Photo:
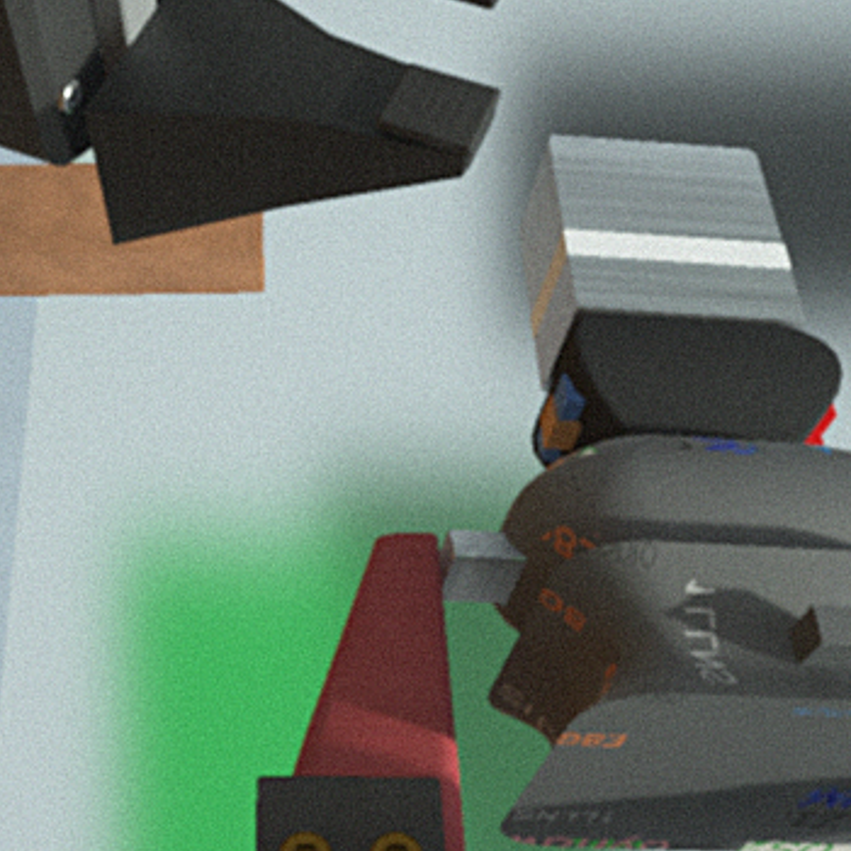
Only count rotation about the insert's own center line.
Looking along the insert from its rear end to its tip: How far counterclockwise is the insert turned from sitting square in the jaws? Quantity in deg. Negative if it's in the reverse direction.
-5
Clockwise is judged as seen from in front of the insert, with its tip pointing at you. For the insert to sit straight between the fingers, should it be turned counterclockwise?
no
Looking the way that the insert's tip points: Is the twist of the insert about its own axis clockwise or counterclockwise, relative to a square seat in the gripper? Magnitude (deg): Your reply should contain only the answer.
5 deg clockwise
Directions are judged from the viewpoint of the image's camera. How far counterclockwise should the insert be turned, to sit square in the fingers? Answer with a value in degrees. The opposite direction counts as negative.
5
